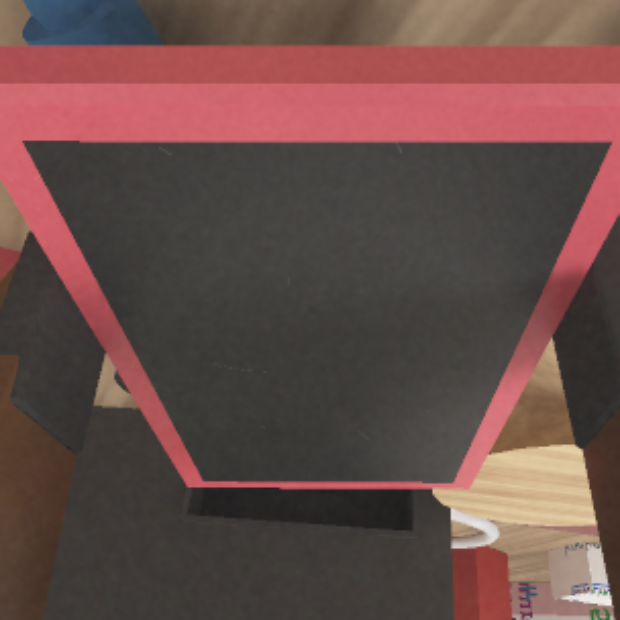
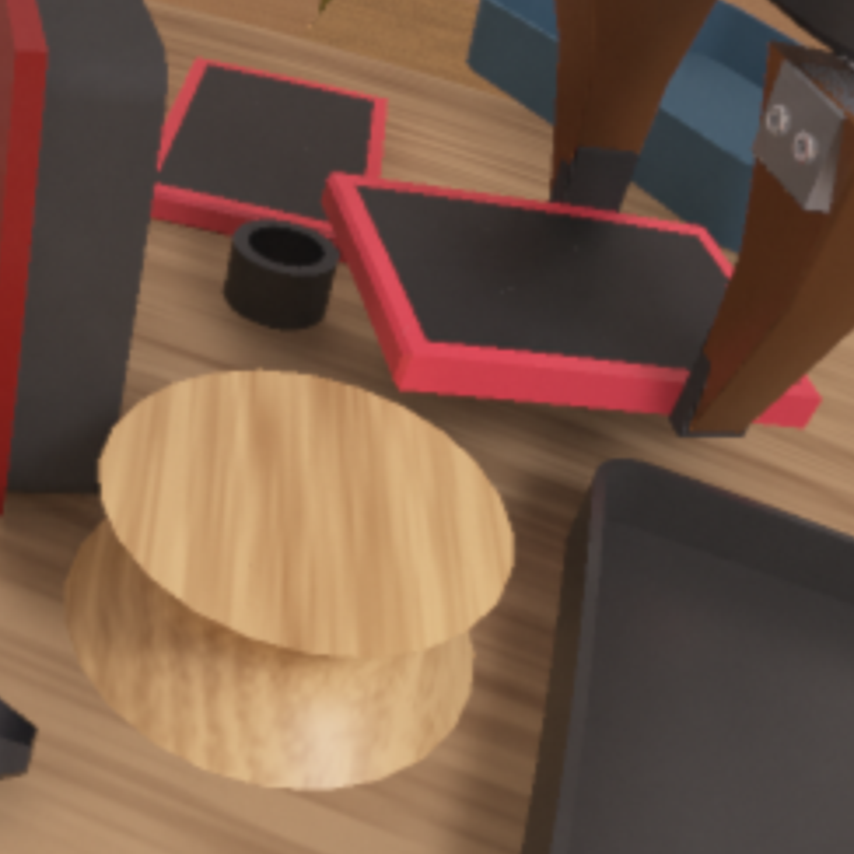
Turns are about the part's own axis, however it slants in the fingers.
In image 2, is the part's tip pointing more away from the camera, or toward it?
Toward

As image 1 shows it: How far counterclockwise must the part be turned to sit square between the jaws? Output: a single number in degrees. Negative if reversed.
0
